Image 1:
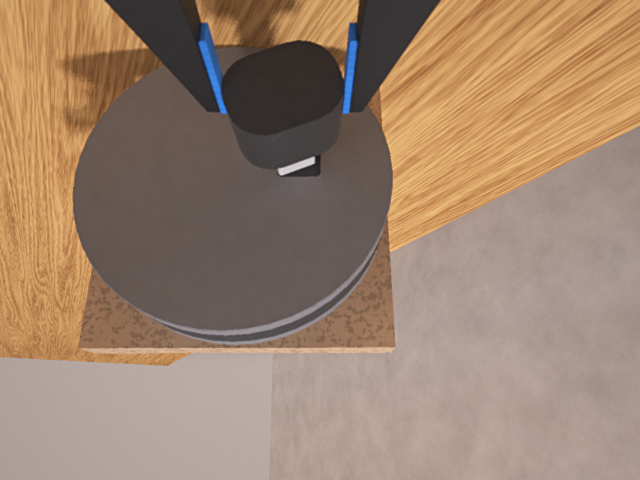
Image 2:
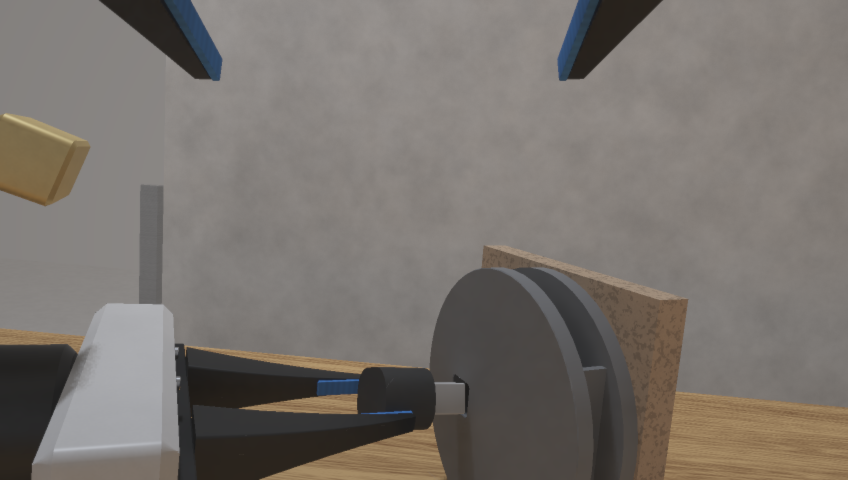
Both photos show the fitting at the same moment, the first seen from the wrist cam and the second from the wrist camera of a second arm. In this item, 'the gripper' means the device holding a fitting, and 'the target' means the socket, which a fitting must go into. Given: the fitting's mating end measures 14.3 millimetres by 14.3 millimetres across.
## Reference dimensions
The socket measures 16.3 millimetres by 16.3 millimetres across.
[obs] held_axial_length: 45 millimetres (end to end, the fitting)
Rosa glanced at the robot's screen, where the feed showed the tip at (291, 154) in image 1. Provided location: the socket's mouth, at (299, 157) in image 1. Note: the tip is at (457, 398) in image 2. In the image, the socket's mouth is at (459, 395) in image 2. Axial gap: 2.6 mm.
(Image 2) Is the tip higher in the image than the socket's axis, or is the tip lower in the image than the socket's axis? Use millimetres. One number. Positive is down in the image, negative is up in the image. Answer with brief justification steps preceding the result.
Tip at (457, 398), socket at (459, 395)
Gap along the axis ≈ 2.6 mm
Pushed straight in, it lands at (462, 397)
Its miss has a component of 2.5 px down in the image
Scale that way ≈ 2.13 px/mm
Offset = 2.5 / 2.13 = 1.2 mm
Answer: 1.2
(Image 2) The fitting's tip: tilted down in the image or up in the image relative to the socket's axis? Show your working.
Tip at (457, 398)
30 mm back along its center line: (401, 398)
If it were straight, that would be at (400, 404)
The difference has a component of 6.3 px up in the image
At about 2.25 px/mm, that's 6.3 / 2.25 = 2.8 mm
Its tail end leans asin(2.8 / 30) = 5° that way, so its tip points down in the image
Answer: down
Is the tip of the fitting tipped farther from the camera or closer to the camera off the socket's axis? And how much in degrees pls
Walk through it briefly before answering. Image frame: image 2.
Tip at (457, 398)
30 mm back along its center line: (401, 398)
If it were straight, that would be at (400, 404)
The difference has a component of 0.9 px closer to the camera
At about 0.82 px/mm, that's 0.9 / 0.82 = 1.1 mm
Its tail end leans asin(1.1 / 30) = 2° that way, so its tip points farther from the camera
Answer: farther, 2°
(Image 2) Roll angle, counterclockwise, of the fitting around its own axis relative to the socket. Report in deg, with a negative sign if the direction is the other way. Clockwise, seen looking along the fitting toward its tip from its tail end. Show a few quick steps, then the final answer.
Across its tip, its midline runs from (457, 383) to (458, 412)
Matched to the socket, that would run from (460, 384) to (455, 411)
So it's rolled about 21° counterclockwise
Answer: 21
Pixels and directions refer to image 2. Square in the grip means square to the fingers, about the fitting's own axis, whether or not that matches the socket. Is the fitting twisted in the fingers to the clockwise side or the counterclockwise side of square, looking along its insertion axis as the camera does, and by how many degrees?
the counterclockwise side, 21 degrees
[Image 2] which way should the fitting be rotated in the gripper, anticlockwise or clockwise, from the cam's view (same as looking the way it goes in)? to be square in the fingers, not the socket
clockwise
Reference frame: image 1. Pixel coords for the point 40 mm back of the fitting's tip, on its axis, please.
(283, 95)
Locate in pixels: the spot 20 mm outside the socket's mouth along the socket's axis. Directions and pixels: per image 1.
(297, 127)
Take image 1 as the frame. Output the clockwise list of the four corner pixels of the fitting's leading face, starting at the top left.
(268, 145), (301, 133), (314, 163), (280, 175)
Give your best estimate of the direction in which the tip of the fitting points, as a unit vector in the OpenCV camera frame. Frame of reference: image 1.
[0.01, 0.26, 0.97]
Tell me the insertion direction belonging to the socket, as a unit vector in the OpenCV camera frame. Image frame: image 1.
[0.02, 0.36, 0.93]
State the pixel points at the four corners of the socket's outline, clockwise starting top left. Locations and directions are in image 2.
(453, 373), (469, 385), (466, 418), (450, 404)
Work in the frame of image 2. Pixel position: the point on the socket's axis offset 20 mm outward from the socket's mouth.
(422, 399)
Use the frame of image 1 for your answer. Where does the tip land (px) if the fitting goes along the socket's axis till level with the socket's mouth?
(291, 157)
